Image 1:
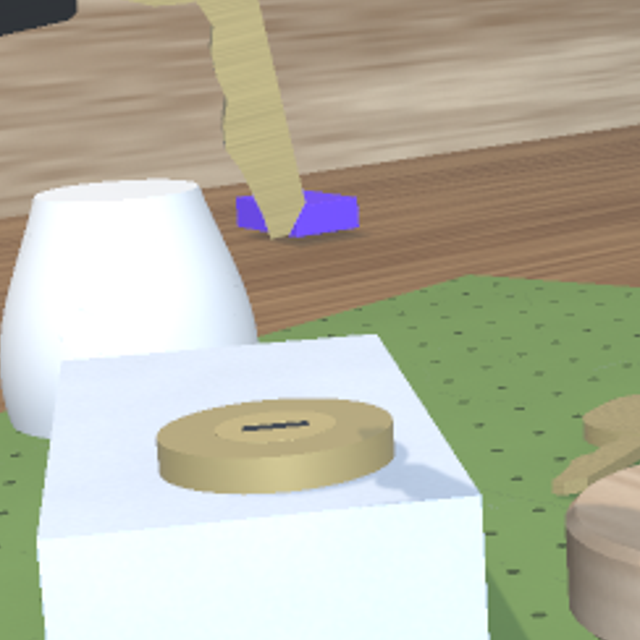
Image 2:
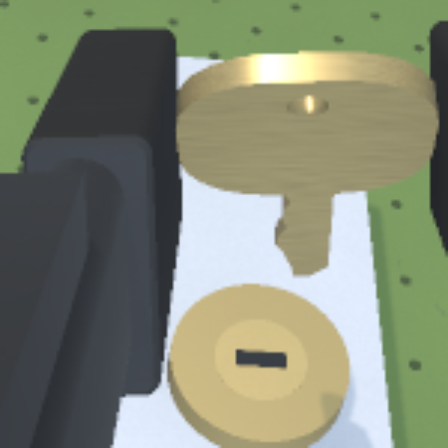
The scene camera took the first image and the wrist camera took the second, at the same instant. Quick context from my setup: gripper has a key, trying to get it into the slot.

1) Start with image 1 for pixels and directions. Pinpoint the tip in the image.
(278, 232)
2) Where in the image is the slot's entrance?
(275, 426)
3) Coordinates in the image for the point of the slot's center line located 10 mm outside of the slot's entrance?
(268, 331)
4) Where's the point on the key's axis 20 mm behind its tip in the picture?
(234, 50)
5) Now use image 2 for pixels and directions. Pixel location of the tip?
(300, 268)
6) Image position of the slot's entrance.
(261, 359)
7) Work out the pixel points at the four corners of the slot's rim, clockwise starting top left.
(235, 349), (286, 353), (286, 368), (235, 365)
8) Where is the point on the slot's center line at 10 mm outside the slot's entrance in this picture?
(273, 314)
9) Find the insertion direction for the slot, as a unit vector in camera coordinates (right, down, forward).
[-0.16, 0.76, 0.63]
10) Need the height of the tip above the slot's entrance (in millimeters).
20.2 mm
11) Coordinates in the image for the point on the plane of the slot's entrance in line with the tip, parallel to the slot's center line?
(274, 362)
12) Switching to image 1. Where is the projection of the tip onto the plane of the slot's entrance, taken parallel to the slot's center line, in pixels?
(292, 425)
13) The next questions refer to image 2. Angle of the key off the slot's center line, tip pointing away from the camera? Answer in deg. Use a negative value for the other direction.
19
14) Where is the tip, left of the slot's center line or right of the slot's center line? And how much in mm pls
right, 1.8 mm
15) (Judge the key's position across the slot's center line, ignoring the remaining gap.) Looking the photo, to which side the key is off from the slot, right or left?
Right
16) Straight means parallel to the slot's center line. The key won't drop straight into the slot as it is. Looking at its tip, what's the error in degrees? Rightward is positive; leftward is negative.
+5°
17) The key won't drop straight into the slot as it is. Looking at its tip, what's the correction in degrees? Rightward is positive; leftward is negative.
-5°
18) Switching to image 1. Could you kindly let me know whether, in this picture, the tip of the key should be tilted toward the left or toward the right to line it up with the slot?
The tip should be tilted toward the left.
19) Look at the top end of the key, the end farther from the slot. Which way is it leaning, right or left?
Left
